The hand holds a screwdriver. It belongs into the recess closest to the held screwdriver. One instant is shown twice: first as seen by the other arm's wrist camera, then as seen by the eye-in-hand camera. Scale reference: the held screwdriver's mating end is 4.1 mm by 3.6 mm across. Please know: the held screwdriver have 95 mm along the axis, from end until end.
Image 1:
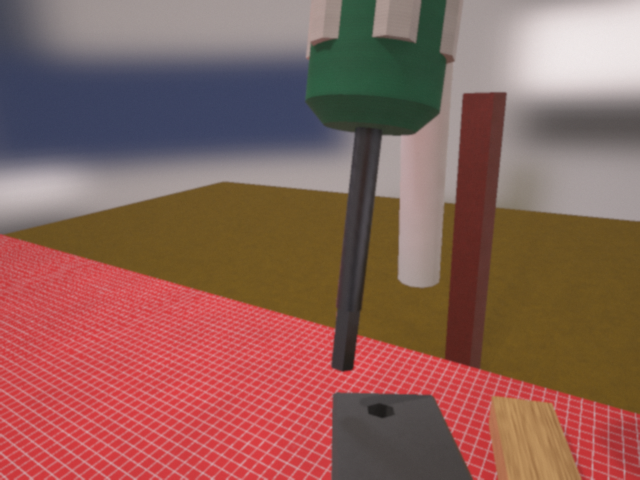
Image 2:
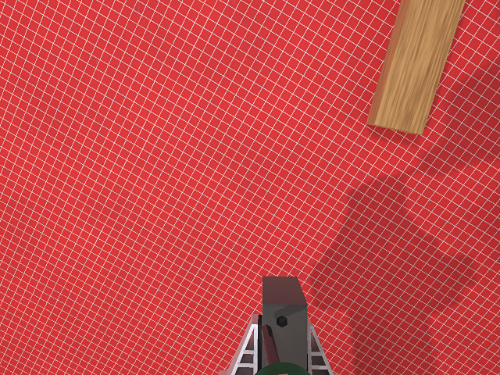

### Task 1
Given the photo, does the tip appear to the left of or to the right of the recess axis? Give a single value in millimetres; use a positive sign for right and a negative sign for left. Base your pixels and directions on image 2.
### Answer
-6.5
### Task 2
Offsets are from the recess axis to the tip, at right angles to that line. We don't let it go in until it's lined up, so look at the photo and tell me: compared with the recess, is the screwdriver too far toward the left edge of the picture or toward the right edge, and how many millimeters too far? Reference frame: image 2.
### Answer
Toward the left edge, 6.5 mm
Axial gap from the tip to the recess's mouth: 7.3 mm
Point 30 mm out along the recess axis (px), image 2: x=287, y=360
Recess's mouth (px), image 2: x=282, y=321
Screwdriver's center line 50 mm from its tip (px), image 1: x=378, y=43
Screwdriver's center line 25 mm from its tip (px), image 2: x=274, y=365
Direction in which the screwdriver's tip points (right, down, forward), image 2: [-0.05, -0.03, 1.00]
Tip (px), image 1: x=342, y=367
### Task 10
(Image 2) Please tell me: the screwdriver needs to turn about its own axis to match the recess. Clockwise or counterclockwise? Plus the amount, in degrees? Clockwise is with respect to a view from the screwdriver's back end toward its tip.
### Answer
0.0 deg
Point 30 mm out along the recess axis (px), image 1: x=386, y=228
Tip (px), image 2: x=266, y=329
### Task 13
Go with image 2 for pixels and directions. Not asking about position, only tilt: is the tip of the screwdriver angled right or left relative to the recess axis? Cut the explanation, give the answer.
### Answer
Left
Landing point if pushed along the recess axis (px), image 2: x=265, y=321
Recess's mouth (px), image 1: x=380, y=410
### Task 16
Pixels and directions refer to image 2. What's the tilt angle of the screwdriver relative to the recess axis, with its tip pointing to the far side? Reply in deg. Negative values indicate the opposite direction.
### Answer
-1.4
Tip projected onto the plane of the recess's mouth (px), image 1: x=341, y=409
